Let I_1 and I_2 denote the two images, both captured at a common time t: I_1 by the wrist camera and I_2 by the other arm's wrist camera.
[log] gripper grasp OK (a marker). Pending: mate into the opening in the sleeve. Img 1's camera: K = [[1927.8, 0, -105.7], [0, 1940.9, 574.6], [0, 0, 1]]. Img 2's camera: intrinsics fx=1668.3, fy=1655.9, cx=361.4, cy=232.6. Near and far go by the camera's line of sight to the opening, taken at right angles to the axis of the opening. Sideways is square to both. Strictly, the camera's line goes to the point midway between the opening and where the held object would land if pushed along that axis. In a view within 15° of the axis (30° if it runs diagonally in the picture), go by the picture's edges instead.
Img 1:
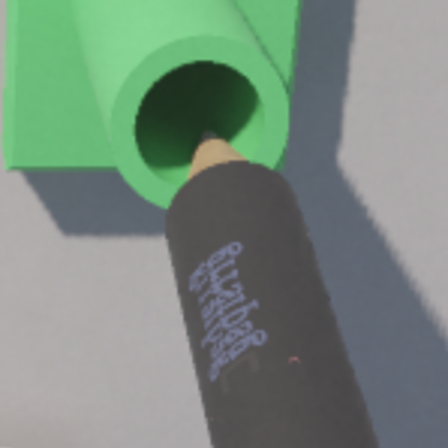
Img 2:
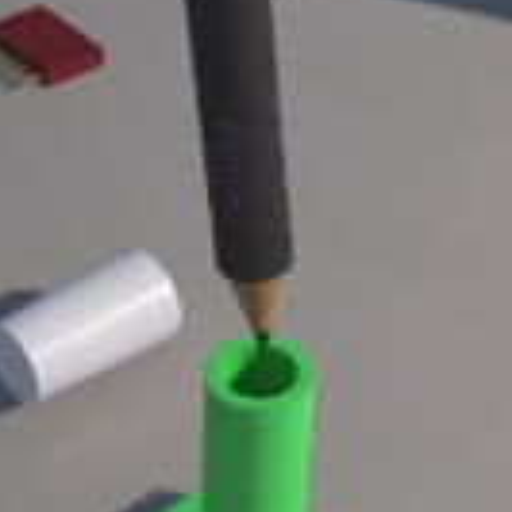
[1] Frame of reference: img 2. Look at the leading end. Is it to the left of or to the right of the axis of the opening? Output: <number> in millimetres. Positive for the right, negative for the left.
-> 0.6
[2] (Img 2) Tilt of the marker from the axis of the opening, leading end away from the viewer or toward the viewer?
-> Toward
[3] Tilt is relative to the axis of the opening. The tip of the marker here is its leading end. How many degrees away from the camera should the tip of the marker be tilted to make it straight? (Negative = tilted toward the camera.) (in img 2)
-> 6°
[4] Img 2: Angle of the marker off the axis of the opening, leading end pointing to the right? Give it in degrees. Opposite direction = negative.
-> 7
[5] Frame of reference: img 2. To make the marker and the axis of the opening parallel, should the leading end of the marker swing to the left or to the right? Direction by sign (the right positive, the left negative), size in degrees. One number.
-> -7
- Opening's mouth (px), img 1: (199, 125)
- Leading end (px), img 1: (208, 136)
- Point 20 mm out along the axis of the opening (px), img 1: (226, 185)
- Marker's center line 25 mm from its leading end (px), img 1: (241, 256)
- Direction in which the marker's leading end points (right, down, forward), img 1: [0.00, -0.64, 0.77]
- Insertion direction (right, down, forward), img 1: [0.00, -0.50, 0.86]
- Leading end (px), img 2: (263, 346)
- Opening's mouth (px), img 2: (259, 371)
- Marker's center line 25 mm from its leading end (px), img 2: (251, 228)
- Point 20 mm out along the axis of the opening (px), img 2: (262, 287)
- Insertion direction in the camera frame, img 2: [-0.07, 0.78, 0.62]
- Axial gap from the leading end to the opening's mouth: 6.5 mm
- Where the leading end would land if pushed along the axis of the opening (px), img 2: (262, 373)
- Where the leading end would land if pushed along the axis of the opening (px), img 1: (200, 118)
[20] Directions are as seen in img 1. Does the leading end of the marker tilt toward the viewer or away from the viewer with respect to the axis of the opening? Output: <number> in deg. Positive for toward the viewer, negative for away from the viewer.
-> 8
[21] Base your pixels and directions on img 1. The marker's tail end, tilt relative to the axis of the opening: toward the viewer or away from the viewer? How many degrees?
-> 8 deg away
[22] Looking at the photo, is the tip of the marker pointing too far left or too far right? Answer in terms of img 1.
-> It's pointing too far right.
